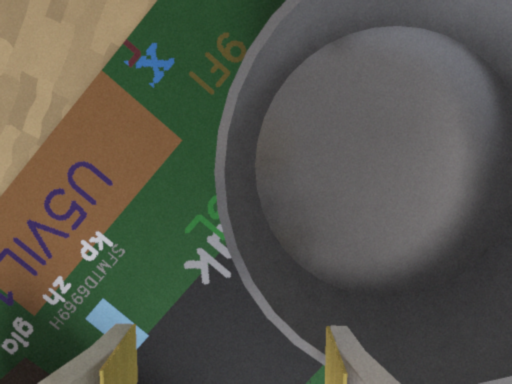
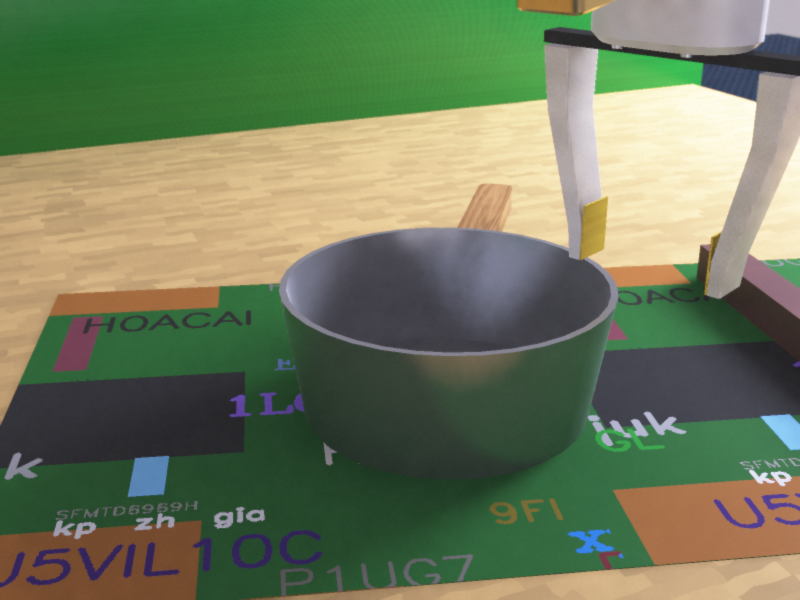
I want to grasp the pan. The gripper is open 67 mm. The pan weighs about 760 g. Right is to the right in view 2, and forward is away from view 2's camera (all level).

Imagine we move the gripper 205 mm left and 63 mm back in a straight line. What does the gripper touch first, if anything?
Nothing
